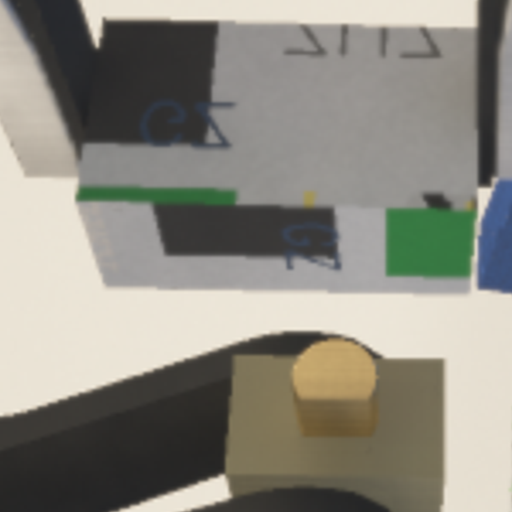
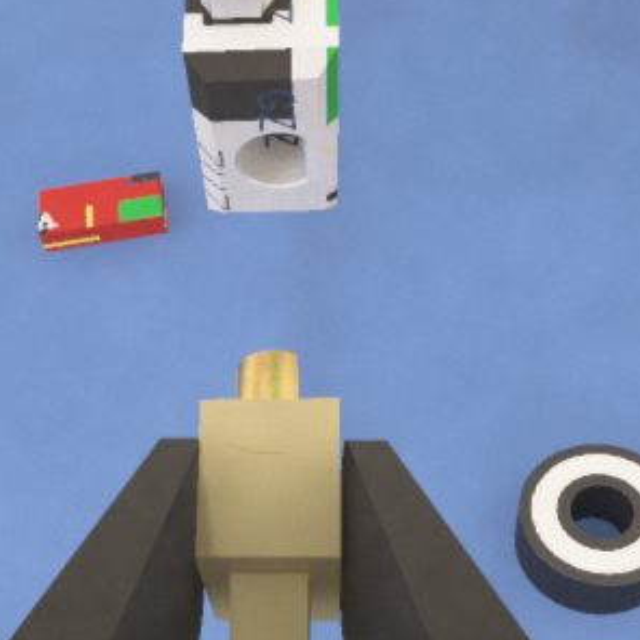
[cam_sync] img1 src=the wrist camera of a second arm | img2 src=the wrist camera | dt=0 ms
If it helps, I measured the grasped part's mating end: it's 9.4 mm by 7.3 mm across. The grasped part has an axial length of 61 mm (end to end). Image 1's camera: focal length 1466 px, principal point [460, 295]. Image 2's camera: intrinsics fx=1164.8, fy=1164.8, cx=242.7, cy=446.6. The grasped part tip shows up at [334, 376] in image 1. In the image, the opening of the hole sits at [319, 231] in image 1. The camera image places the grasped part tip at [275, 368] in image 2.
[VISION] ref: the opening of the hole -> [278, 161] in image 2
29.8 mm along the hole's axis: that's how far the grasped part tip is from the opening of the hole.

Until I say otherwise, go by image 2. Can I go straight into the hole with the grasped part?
Yes. It's lined up and straight, so push it straight in.
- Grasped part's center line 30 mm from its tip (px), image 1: [343, 481]
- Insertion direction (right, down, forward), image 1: [0.04, -0.49, -0.87]
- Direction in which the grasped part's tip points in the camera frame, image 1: [0.04, -0.49, -0.87]
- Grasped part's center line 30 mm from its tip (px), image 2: [272, 613]
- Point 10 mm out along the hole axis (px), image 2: [278, 226]
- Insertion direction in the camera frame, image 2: [0.02, -0.92, 0.40]
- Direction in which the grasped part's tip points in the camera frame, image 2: [0.02, -0.92, 0.40]
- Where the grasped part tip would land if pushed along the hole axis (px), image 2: [276, 163]
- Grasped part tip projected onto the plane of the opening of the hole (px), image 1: [323, 229]
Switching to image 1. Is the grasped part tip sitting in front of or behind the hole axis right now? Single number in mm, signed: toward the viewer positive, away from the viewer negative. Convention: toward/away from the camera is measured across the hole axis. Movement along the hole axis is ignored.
-0.2
